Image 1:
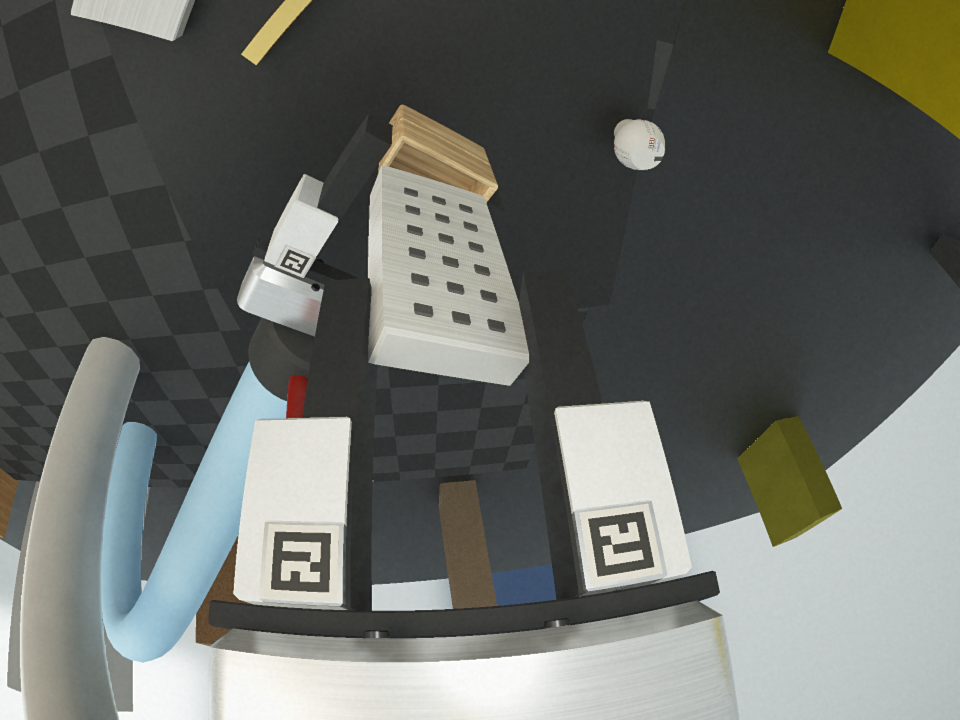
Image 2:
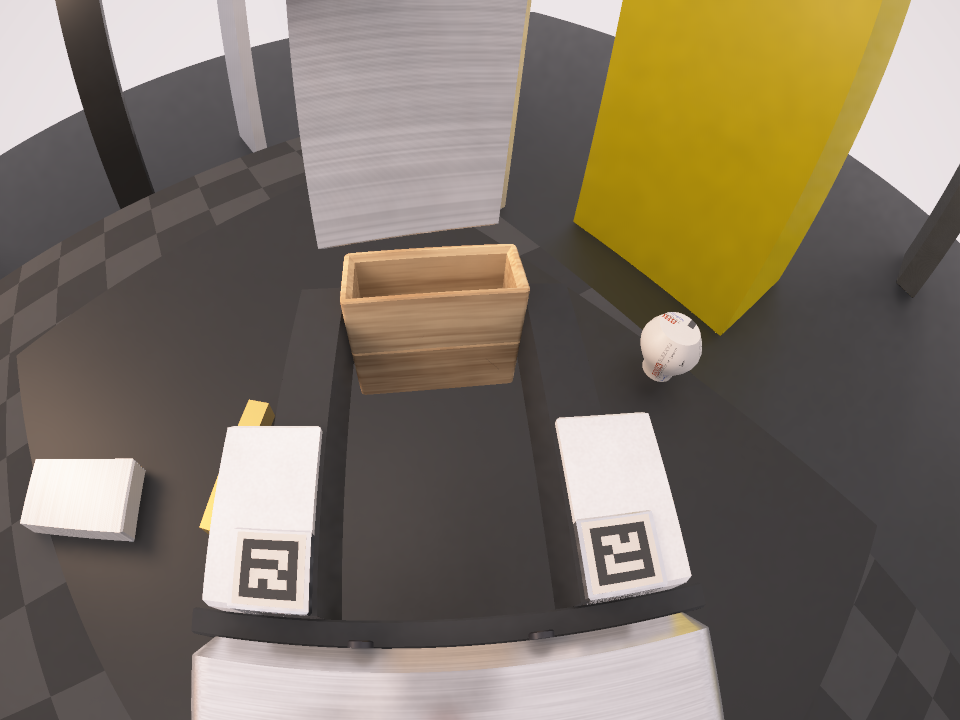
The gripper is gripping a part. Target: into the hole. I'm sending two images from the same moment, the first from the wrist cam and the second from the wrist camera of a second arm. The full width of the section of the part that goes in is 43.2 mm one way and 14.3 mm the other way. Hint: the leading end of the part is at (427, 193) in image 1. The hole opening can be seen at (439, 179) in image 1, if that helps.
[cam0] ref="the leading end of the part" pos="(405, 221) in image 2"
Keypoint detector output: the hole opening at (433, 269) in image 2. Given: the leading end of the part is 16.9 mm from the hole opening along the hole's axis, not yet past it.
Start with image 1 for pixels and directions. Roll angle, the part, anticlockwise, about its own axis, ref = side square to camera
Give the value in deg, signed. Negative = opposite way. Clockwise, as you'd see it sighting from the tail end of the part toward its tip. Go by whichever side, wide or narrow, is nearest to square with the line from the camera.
-30
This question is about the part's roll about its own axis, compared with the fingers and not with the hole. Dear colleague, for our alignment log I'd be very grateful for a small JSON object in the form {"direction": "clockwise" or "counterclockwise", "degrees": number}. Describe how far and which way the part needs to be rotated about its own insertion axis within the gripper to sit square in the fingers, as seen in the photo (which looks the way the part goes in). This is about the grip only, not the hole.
{"direction": "counterclockwise", "degrees": 25}
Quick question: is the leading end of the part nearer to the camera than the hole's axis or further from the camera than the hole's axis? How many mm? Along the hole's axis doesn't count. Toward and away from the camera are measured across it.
3.7 mm nearer
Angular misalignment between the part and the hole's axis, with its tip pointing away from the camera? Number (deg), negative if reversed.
-1
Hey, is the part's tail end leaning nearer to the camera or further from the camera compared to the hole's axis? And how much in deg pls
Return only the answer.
1° further
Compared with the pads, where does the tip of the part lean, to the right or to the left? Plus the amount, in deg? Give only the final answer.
5° left
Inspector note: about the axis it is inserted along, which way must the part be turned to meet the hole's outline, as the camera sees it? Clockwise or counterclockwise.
clockwise
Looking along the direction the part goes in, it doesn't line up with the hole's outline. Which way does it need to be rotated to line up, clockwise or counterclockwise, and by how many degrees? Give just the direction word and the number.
clockwise 9
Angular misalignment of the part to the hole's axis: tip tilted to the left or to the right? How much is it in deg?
1° left
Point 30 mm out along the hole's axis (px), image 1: (445, 216)
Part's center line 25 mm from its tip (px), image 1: (432, 228)
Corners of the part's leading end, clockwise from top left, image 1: (383, 166), (479, 196), (467, 218), (374, 192)
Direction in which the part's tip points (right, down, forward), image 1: [-0.16, -0.77, 0.61]
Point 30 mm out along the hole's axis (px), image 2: (432, 172)
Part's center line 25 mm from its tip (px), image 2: (403, 127)
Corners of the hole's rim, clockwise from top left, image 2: (354, 258), (507, 249), (517, 283), (351, 294)
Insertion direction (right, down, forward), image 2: [-0.06, 0.62, 0.78]
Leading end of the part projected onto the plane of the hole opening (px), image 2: (408, 273)
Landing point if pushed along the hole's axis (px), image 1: (425, 174)
